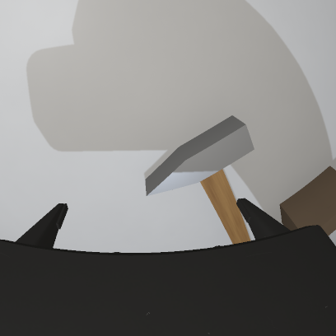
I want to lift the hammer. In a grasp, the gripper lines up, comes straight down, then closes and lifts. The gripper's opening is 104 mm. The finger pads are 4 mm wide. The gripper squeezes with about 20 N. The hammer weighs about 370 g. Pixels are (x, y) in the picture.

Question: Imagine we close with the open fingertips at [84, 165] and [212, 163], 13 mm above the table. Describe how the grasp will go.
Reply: A finger hits the hammer on the way in.
